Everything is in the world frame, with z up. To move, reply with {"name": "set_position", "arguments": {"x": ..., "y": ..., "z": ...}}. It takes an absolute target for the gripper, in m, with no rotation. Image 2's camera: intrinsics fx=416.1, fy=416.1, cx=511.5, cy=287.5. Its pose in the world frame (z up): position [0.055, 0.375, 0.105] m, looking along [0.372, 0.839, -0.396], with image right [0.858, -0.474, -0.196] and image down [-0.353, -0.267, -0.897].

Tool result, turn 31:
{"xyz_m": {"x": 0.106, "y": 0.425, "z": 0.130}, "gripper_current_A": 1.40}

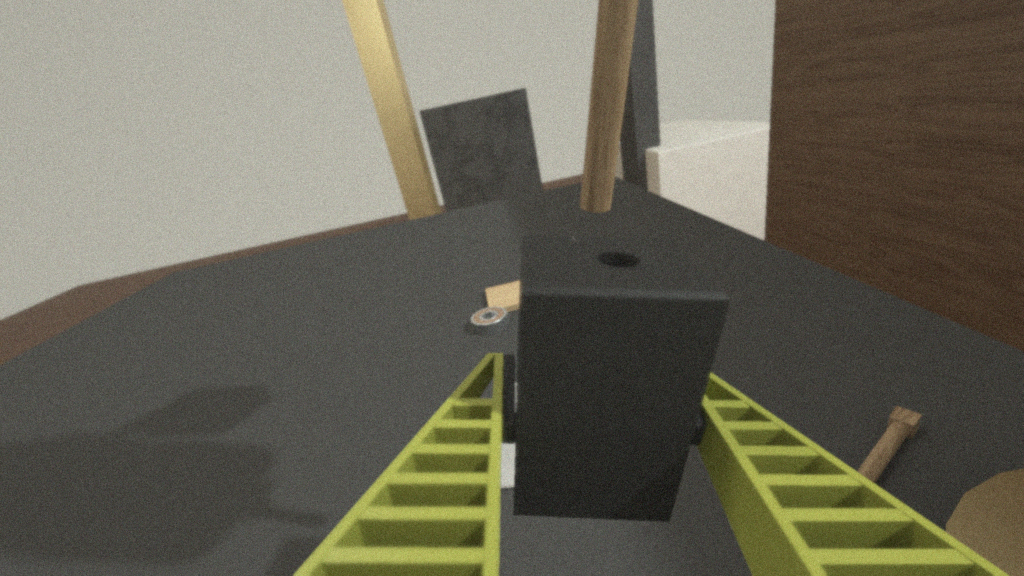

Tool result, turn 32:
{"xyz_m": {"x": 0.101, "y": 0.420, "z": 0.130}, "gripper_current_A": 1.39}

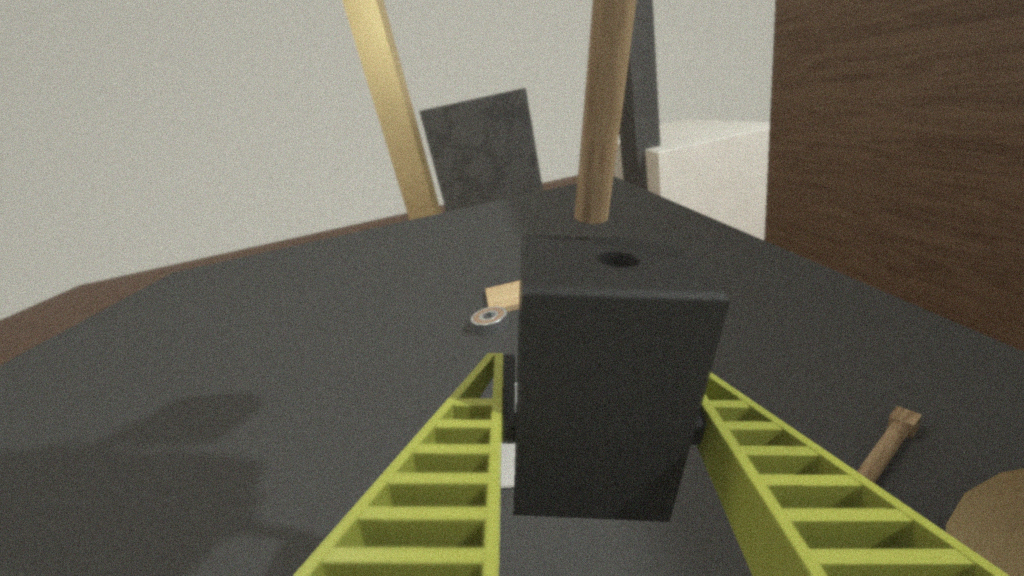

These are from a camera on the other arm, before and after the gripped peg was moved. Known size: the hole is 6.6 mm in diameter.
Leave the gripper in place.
{"name": "set_position", "arguments": {"x": 0.101, "y": 0.420, "z": 0.130}}
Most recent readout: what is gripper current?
1.39 A
